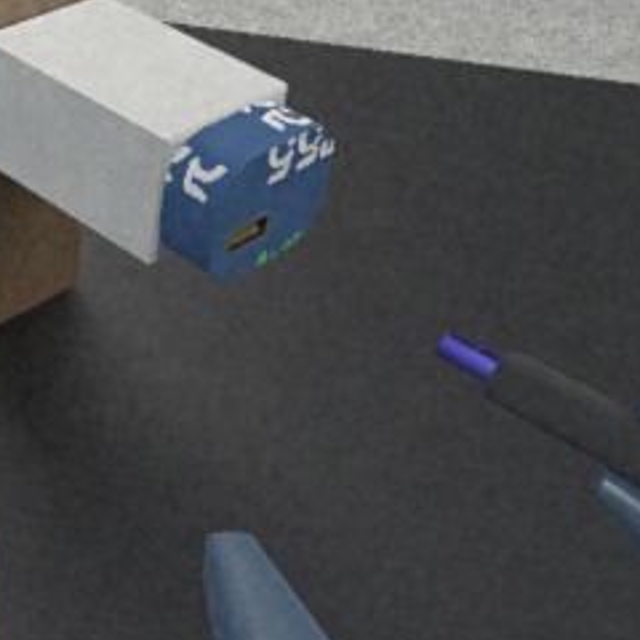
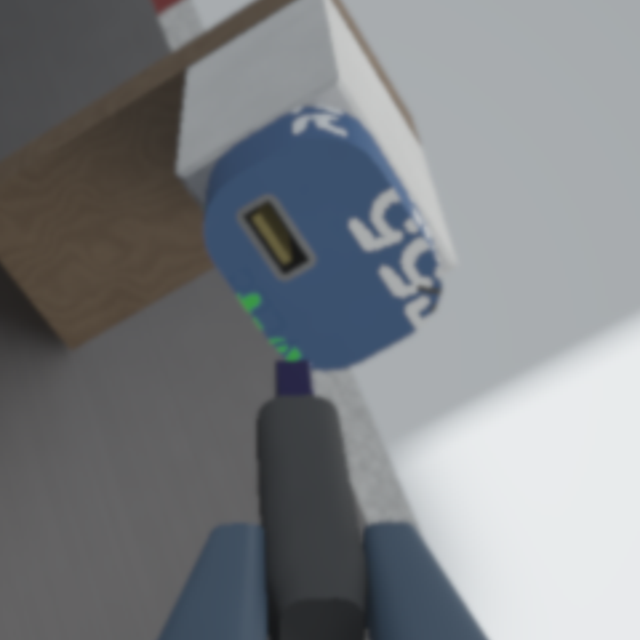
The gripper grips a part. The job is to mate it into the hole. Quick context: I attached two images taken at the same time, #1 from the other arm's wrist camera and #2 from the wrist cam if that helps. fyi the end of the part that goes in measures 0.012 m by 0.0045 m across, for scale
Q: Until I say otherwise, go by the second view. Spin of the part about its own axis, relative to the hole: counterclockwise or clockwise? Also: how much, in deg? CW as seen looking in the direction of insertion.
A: clockwise, 32 degrees
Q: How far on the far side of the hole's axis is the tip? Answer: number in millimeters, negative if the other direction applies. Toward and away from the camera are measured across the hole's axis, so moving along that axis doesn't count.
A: +0.4
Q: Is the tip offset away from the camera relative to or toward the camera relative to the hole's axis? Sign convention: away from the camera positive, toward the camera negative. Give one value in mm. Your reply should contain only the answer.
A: +0.4
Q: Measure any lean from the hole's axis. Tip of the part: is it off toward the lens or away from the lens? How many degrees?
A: Away from the lens, 2°
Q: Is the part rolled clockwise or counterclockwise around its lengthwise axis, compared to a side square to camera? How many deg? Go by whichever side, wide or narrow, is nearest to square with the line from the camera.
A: clockwise, 6 degrees
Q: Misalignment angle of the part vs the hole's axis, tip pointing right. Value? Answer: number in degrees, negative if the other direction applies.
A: -2
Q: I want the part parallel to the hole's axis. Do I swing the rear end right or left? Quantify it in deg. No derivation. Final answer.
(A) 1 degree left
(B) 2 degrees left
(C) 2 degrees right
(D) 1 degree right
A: B
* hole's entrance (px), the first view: (248, 233)
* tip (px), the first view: (450, 345)
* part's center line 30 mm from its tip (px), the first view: (588, 421)
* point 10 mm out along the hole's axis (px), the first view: (283, 254)
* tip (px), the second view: (292, 400)
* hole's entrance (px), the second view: (276, 238)
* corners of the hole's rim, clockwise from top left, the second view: (241, 215), (269, 198), (311, 260), (283, 276)
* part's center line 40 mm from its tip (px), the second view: (313, 579)
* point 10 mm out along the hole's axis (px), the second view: (277, 264)
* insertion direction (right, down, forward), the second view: [-0.01, -0.48, 0.88]
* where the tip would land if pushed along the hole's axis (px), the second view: (282, 239)
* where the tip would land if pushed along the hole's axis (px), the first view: (250, 230)
